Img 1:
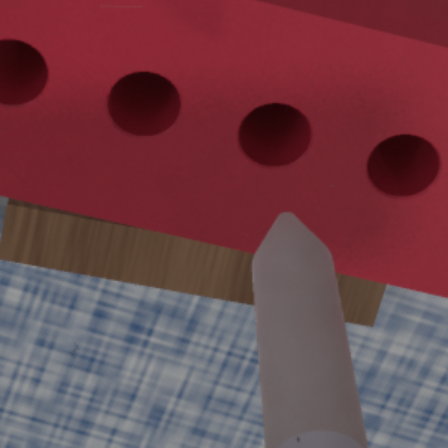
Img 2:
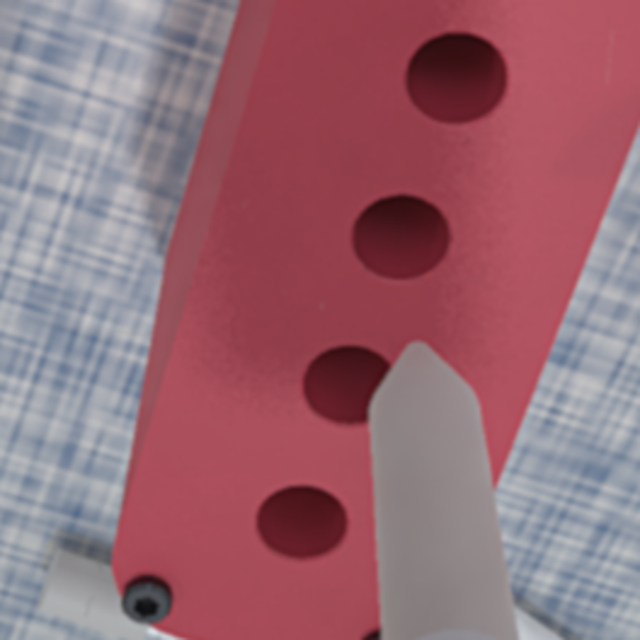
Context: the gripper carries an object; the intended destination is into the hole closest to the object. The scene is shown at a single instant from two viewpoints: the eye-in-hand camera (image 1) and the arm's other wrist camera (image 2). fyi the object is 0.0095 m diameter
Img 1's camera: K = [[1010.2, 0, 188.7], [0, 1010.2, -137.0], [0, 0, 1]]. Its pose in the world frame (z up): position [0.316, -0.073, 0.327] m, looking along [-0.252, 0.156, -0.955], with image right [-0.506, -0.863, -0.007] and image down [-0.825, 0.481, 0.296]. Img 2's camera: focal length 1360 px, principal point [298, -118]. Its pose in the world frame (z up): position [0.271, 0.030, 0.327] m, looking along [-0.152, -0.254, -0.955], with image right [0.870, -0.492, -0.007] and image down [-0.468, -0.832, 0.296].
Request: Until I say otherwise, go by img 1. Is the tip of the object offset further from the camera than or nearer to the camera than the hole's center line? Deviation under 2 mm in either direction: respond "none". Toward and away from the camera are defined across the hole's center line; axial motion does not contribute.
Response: none
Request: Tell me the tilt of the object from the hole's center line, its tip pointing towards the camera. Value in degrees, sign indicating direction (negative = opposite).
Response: 0.3
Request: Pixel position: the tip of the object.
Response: [286, 219]
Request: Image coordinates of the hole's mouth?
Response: [275, 136]
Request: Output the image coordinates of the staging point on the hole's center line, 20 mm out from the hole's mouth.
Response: [287, 226]
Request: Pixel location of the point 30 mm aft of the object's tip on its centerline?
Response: [312, 419]
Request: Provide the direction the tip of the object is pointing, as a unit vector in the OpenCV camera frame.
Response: [0.01, -0.30, 0.95]
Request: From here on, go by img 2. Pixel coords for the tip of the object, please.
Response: [417, 352]
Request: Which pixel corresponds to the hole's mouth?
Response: [401, 239]
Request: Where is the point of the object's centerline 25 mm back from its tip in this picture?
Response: [441, 562]
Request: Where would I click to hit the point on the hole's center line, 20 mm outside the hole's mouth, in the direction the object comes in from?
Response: [415, 358]
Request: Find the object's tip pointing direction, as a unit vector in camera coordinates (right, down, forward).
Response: [0.01, -0.29, 0.96]
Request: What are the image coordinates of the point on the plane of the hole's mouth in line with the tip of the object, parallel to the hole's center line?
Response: [403, 239]
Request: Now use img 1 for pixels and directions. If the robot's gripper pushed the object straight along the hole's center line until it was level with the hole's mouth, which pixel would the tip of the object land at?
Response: [275, 134]
